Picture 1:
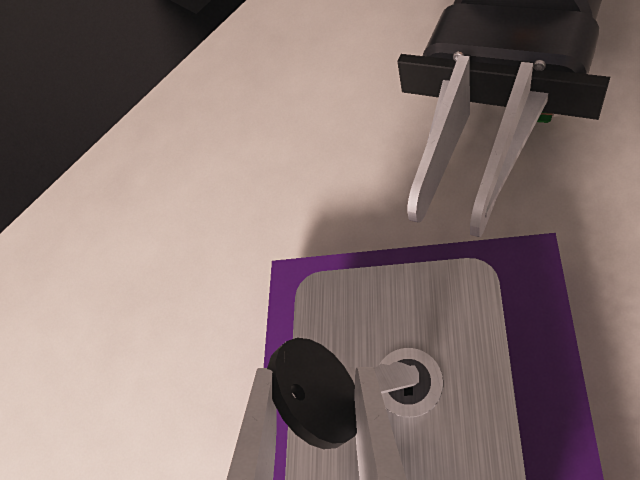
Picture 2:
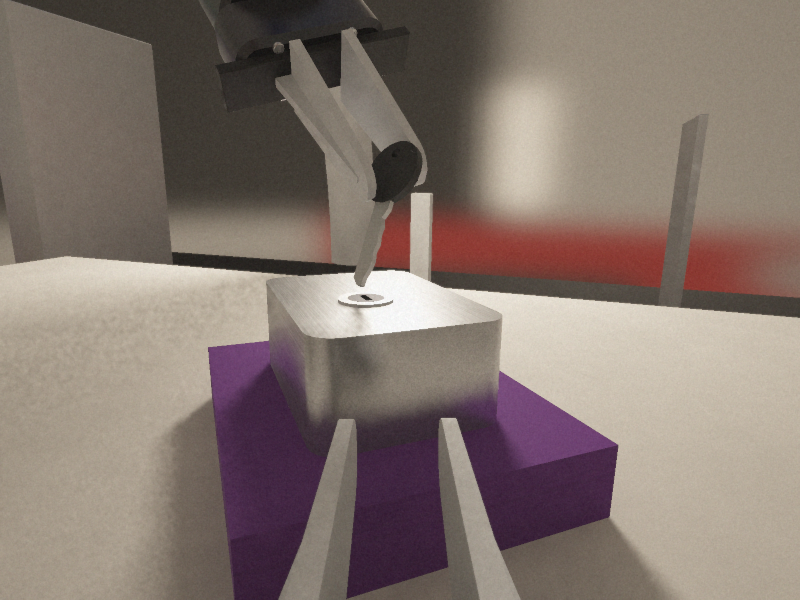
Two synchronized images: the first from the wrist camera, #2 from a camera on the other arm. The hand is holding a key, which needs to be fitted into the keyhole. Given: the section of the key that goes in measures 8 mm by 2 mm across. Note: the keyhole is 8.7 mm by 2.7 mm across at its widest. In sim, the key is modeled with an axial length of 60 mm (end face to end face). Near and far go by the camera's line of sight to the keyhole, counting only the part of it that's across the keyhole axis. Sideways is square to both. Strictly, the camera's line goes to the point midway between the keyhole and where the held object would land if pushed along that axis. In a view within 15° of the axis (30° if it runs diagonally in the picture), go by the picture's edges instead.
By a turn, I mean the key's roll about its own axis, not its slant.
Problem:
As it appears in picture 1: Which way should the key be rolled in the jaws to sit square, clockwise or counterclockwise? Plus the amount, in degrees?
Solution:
Clockwise, 31.9°
